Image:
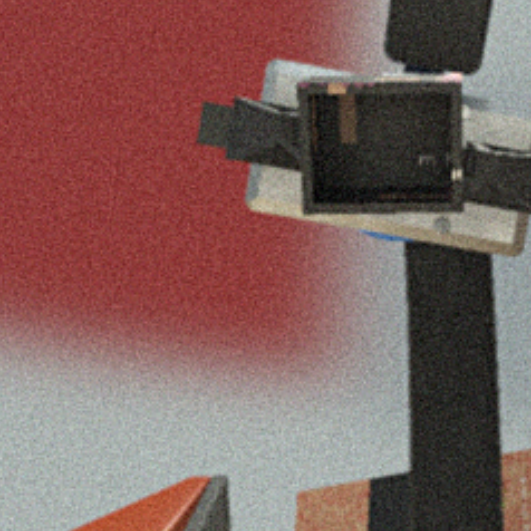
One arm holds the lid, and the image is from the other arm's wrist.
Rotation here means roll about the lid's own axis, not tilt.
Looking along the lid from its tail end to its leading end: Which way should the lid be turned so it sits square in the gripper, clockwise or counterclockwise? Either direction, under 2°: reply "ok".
Counterclockwise
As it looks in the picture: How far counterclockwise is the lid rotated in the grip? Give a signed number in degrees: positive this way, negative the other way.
+11
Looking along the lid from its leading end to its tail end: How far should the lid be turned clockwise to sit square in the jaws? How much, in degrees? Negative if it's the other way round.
+11
